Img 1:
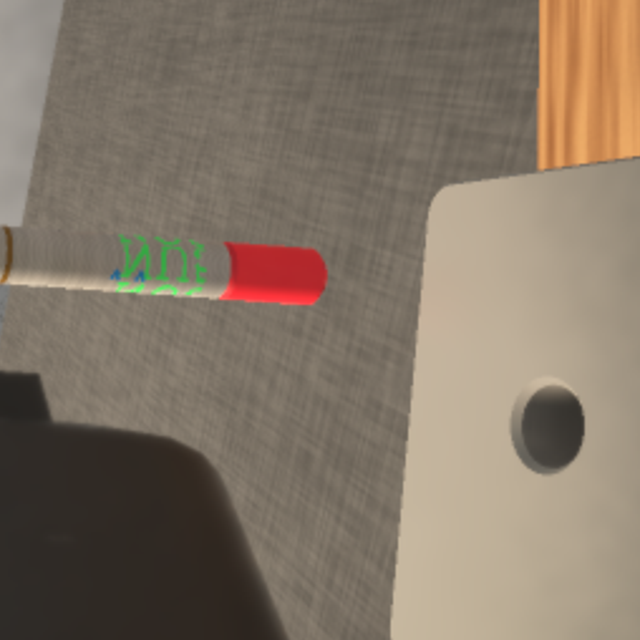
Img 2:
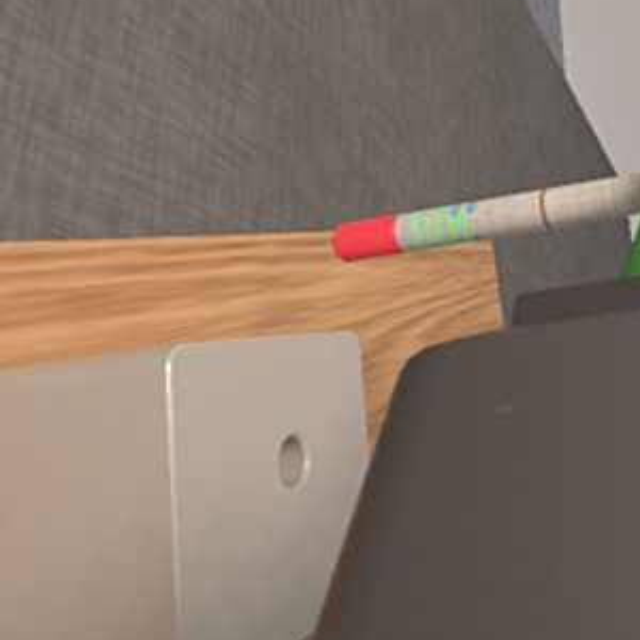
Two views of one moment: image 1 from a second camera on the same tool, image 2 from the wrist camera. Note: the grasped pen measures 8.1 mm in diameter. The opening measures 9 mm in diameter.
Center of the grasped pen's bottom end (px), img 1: x=315, y=276
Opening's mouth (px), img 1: x=545, y=425
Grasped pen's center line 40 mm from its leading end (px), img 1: x=40, y=257
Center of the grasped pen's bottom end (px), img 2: x=341, y=244
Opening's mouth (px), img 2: x=295, y=461
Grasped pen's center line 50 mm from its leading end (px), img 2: x=569, y=205
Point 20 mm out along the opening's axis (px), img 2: x=400, y=446
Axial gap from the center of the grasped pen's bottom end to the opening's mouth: 3.7 mm
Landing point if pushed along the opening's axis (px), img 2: x=324, y=246
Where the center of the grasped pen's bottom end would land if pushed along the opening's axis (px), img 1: x=339, y=280

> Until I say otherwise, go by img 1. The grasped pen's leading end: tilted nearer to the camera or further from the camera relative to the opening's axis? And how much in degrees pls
0 degrees

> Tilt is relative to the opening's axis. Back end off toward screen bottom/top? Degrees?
Toward screen bottom, 4°

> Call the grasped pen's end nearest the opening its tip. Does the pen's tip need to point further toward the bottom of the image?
Yes

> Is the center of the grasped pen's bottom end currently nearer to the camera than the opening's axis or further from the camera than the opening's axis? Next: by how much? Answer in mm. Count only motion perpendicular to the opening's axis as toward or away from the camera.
Further, 41.4 mm
